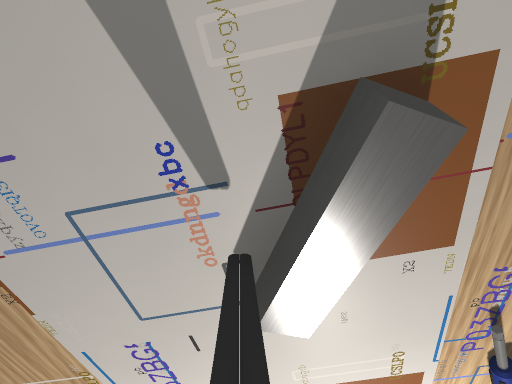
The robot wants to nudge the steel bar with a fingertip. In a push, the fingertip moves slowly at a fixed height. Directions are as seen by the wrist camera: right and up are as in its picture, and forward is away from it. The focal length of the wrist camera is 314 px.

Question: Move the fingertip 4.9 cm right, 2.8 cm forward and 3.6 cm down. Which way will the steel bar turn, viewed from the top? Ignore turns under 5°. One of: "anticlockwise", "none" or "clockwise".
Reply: anticlockwise
